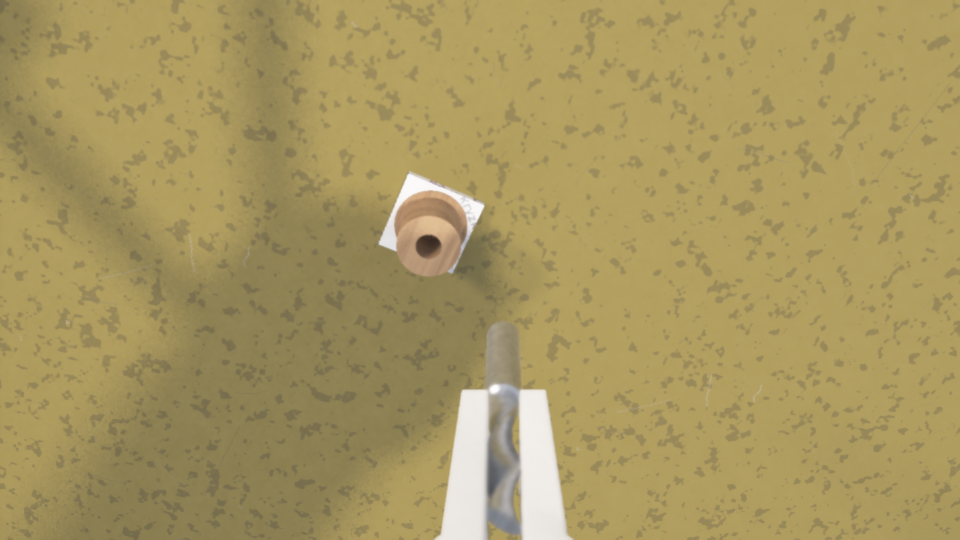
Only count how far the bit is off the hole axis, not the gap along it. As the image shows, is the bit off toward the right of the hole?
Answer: Yes

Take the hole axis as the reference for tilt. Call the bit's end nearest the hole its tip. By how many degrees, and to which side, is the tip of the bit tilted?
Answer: 2° to the right

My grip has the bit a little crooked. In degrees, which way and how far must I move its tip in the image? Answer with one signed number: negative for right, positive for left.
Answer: 2°
